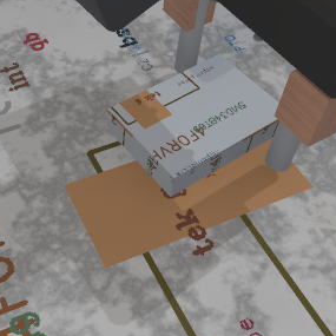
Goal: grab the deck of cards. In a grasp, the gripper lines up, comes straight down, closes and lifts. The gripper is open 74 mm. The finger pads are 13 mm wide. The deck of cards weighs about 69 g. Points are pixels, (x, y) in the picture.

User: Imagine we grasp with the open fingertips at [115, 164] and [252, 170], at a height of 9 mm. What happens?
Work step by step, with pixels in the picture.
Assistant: Way in: clear.
The fingers overlap it by 8 mm from their tips.
They meet a corner or a slope.
That's too steep for friction to hold.
Answer: It slips out as the fingers close.
